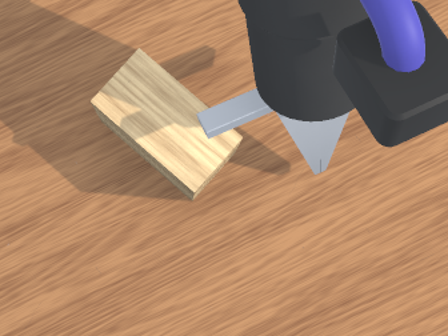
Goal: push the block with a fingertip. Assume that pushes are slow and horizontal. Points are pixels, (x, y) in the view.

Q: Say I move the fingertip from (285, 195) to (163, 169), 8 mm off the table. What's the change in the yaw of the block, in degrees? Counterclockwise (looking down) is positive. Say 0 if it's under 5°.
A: -25
